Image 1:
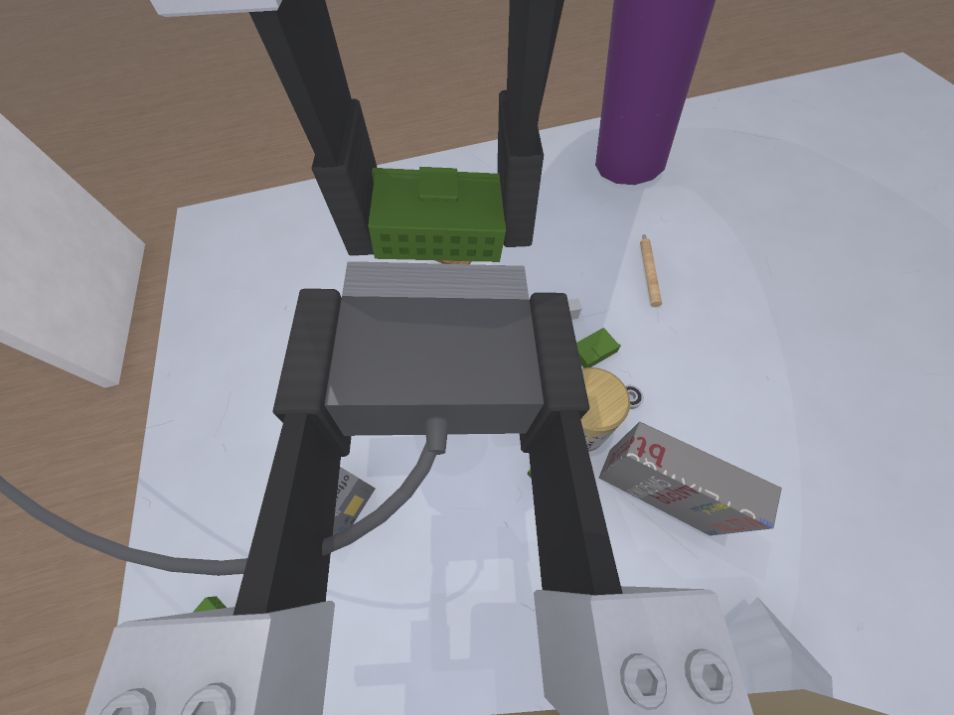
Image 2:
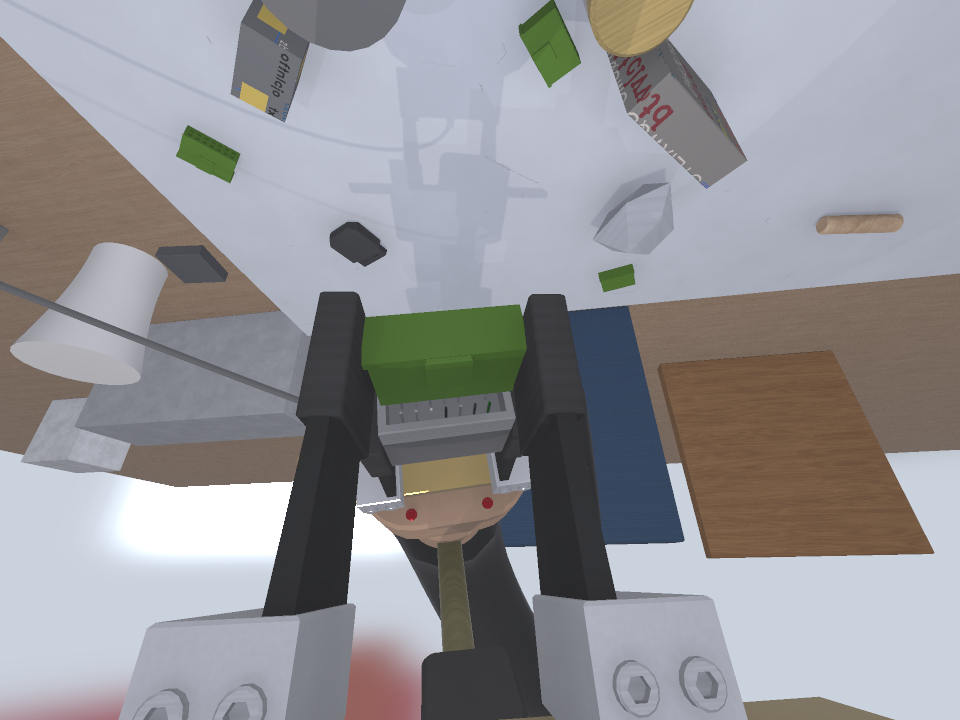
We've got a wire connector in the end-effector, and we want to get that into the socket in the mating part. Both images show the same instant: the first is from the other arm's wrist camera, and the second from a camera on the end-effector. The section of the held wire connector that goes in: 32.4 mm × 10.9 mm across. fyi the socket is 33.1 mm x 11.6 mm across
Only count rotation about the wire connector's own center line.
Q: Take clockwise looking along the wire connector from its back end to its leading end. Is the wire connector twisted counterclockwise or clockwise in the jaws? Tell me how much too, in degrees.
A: Counterclockwise, 6 degrees
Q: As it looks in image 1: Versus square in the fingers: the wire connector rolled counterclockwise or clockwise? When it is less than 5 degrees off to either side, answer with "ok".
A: Clockwise
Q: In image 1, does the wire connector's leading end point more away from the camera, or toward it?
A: Toward
